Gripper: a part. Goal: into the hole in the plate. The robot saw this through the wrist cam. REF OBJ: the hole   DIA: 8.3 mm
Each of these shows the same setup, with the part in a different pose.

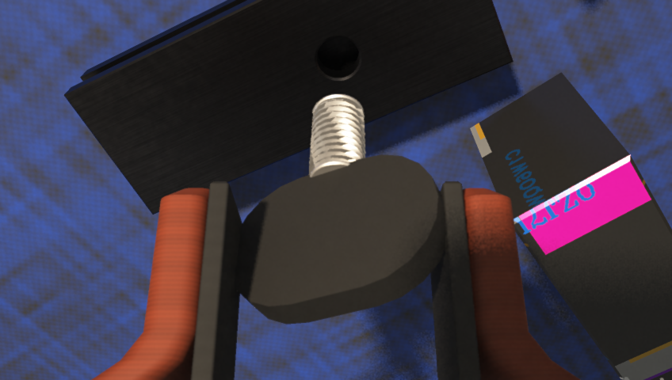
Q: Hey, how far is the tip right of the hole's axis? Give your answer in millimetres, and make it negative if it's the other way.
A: 0.0
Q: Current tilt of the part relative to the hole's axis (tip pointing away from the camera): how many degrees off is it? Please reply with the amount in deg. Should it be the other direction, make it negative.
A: -17
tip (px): (338, 112)
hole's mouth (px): (338, 58)
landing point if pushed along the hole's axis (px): (338, 47)

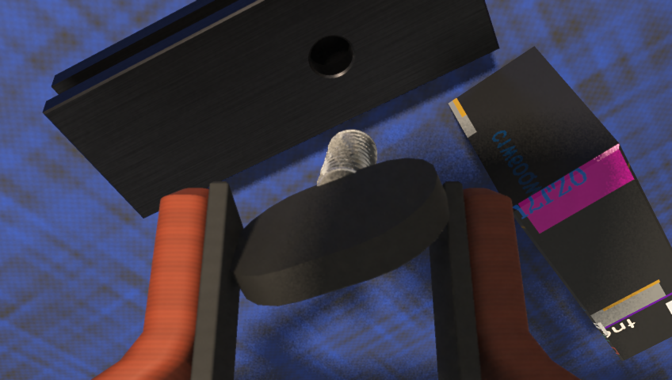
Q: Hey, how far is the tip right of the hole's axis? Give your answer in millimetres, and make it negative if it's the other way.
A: -1.6
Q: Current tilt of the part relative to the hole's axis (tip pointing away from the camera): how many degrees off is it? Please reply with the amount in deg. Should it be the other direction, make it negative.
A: +16
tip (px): (353, 151)
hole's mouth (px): (331, 57)
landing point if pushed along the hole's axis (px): (324, 62)

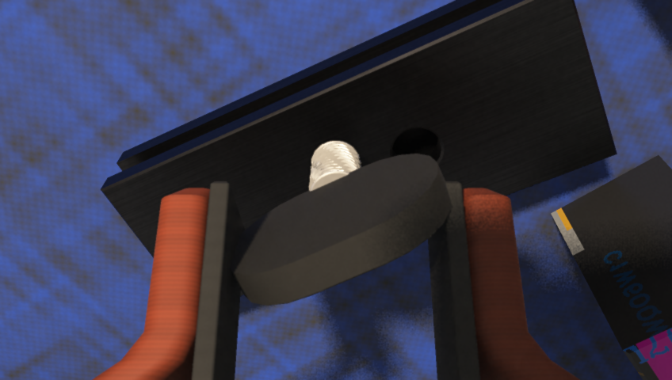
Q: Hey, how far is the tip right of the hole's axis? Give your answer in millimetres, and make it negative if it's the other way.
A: -13.3
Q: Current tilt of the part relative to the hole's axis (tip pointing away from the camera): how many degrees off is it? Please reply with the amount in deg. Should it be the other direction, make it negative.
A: +9
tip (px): (336, 163)
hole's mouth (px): (416, 151)
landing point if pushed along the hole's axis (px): (336, 144)

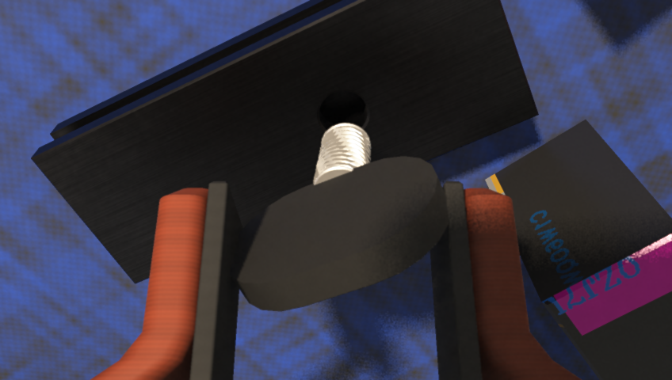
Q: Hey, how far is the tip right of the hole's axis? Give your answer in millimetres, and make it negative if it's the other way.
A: 0.0
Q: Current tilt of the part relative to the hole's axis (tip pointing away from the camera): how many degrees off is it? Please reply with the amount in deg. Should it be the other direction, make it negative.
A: +1
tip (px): (346, 144)
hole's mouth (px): (343, 114)
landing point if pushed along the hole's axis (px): (343, 115)

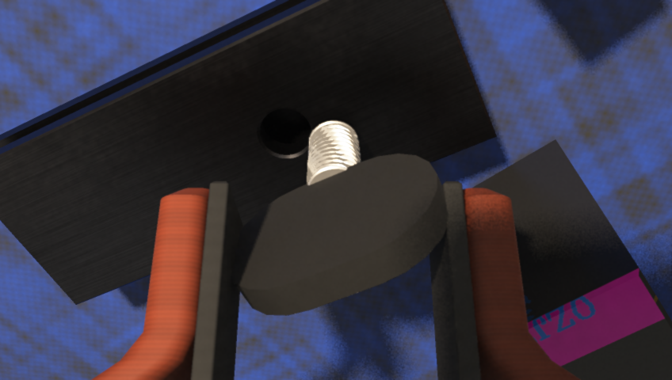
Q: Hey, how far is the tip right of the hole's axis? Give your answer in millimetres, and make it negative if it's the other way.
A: +7.7
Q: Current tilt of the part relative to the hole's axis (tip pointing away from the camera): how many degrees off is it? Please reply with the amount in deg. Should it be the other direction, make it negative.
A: -1
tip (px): (333, 142)
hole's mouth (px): (285, 133)
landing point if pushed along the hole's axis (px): (333, 133)

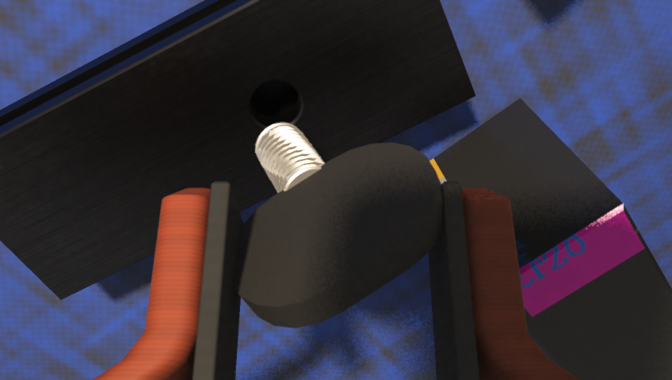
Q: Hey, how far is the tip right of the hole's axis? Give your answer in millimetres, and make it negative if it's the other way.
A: -0.5
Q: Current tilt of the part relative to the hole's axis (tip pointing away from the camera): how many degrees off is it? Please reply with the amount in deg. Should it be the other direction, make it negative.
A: -3
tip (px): (279, 144)
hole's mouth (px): (275, 105)
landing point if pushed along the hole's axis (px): (275, 122)

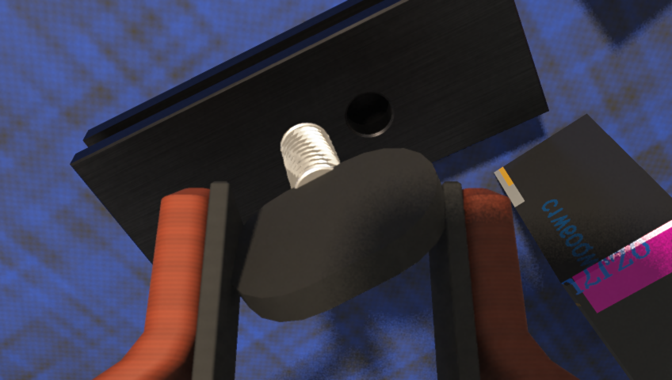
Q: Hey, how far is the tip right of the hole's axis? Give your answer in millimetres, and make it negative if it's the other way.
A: -11.7
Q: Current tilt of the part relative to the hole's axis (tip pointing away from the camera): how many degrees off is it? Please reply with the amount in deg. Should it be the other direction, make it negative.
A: -1
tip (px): (305, 144)
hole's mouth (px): (369, 115)
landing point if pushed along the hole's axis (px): (300, 101)

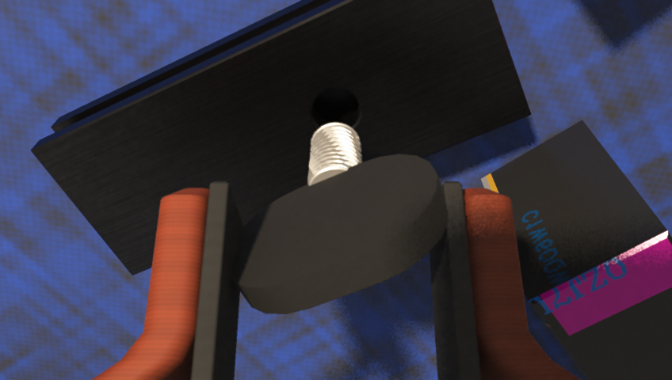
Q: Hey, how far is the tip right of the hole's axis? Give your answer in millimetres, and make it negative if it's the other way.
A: 0.0
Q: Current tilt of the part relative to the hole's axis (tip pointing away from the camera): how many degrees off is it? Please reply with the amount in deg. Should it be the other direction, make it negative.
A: 0
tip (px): (335, 144)
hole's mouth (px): (335, 111)
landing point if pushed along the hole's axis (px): (335, 111)
